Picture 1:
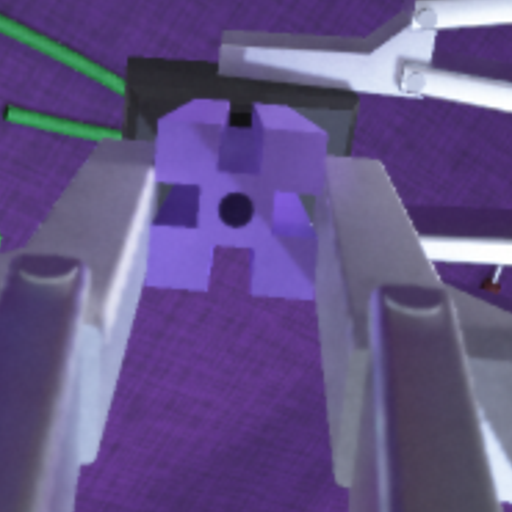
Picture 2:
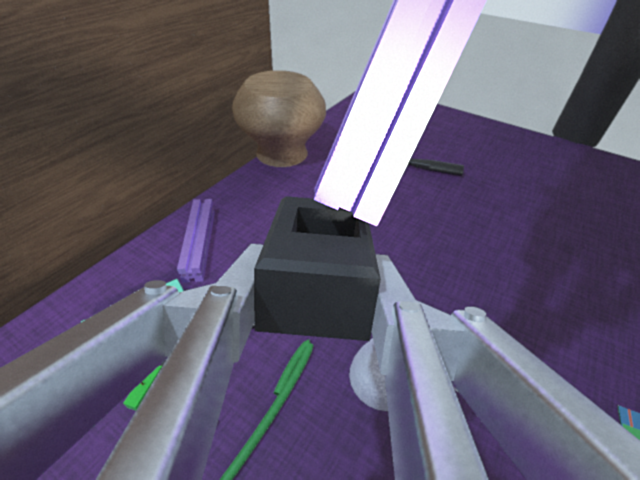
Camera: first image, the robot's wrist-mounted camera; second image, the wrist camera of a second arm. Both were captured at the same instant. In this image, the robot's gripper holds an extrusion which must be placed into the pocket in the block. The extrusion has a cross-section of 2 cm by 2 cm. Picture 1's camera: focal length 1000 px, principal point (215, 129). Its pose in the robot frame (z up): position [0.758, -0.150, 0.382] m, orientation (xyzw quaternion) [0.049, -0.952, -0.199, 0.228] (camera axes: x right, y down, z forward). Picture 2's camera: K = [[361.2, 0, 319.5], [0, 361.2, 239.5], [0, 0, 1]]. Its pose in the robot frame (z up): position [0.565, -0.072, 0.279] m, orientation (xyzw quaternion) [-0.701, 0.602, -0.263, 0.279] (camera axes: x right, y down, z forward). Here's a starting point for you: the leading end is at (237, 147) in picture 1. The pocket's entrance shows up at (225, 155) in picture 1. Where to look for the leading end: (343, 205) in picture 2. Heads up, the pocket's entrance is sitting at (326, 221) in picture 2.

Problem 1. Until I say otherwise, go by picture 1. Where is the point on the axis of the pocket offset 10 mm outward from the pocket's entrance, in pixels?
(230, 173)

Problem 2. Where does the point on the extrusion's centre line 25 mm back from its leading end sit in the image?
(237, 156)

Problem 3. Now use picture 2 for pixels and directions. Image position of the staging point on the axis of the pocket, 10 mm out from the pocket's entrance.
(329, 192)

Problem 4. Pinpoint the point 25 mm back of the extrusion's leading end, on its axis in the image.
(377, 129)

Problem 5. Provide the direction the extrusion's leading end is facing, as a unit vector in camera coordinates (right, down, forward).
[-0.39, 0.88, 0.27]

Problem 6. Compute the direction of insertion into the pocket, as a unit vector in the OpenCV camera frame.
[-0.08, 0.89, 0.44]

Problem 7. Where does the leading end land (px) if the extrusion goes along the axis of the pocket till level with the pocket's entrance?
(341, 224)

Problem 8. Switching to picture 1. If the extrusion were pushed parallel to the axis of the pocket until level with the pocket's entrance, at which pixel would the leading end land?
(234, 136)

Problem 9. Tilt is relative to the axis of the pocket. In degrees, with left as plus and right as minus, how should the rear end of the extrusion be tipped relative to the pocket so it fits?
-1.7°

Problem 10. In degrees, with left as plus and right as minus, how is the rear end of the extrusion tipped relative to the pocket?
+1.7°

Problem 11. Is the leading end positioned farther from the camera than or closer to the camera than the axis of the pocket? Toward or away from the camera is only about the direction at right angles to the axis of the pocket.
closer

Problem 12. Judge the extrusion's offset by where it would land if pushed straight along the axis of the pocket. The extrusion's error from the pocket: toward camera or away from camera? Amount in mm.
Toward camera, 3.9 mm.

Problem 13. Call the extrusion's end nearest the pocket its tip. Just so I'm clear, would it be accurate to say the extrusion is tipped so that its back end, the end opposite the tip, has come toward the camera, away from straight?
Yes

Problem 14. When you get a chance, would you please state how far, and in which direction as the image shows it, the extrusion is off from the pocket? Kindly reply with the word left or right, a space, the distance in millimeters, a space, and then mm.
right 3.2 mm

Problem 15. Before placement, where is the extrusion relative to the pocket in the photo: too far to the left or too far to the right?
It's too far to the right.

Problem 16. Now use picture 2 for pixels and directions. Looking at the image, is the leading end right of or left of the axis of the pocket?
right

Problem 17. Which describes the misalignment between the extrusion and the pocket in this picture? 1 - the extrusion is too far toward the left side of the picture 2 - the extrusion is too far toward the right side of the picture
2

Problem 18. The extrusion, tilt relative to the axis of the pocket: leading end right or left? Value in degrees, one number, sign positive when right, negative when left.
-18.0

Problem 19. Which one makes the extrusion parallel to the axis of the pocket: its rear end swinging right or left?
left
